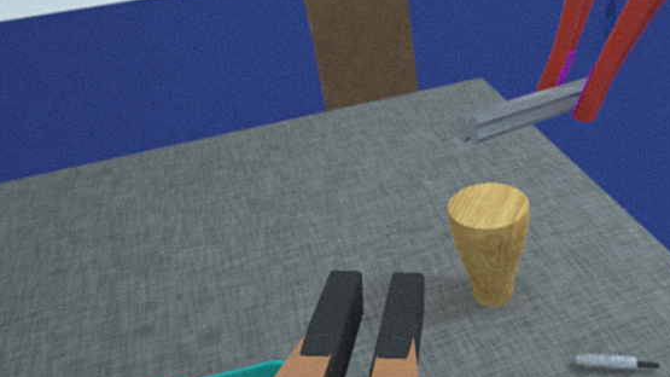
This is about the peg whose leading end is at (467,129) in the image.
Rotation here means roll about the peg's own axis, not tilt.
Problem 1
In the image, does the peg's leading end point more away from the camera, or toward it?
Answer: Toward

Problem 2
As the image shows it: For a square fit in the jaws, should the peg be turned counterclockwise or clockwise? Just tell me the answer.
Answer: Counterclockwise

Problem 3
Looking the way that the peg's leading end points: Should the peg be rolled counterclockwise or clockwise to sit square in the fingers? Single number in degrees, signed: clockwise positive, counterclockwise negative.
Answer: 22
